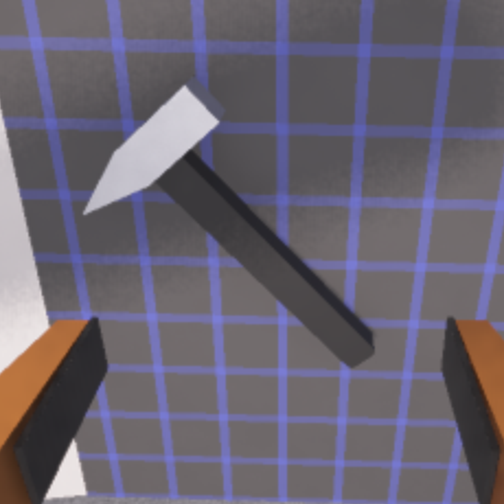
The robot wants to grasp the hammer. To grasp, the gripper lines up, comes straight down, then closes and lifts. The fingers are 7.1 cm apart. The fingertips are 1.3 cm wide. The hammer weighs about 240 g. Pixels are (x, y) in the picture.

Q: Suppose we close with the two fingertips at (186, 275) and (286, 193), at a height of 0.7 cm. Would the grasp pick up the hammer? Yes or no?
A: Yes
